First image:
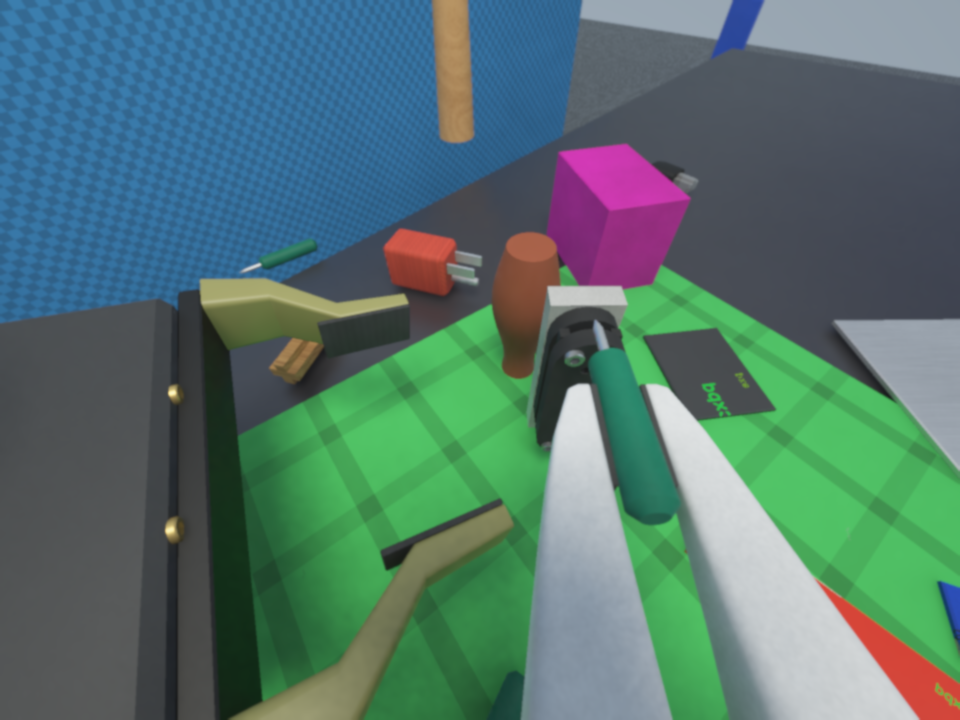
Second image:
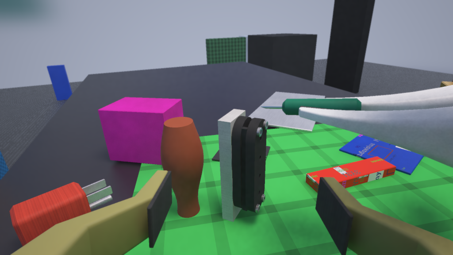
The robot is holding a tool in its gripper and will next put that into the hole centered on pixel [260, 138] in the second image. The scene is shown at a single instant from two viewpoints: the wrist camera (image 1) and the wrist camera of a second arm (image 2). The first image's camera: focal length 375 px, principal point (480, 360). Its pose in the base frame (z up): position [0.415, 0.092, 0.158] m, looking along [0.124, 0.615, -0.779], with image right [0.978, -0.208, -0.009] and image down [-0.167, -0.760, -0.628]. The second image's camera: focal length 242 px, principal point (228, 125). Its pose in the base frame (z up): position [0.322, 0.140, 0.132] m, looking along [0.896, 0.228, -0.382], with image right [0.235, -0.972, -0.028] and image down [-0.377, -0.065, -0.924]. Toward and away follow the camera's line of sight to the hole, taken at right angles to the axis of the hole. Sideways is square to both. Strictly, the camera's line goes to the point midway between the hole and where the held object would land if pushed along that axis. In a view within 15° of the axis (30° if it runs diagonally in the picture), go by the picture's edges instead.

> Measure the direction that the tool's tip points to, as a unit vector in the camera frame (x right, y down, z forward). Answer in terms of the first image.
[0.03, -0.70, 0.71]
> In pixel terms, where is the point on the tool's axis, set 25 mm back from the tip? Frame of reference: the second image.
(304, 107)
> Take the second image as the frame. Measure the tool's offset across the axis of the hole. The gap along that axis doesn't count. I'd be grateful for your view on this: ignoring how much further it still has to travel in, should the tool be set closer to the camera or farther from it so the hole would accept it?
farther
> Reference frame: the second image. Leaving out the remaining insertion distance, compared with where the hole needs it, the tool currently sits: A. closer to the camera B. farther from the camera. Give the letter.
A
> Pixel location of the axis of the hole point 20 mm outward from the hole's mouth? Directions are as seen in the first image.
(598, 428)
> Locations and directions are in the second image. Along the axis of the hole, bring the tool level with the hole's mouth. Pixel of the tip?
(260, 106)
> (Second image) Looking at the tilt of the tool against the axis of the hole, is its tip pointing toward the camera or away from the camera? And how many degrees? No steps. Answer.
away, 4 degrees
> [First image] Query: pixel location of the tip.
(595, 320)
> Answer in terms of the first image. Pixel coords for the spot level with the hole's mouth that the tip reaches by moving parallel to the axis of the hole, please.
(595, 320)
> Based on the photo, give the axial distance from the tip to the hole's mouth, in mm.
0.2 mm
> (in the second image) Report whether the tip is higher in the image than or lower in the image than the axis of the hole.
higher
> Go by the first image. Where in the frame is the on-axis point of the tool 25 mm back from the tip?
(617, 393)
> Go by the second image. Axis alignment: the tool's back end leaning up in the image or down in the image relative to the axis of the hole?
up
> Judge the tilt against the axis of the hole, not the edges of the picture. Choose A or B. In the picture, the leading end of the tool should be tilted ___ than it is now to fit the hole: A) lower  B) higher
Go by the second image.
B
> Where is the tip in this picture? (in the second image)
(260, 106)
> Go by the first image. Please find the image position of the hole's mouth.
(586, 370)
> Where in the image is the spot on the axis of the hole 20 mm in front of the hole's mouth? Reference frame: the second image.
(292, 144)
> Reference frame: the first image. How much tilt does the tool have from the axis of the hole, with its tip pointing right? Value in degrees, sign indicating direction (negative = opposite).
-1
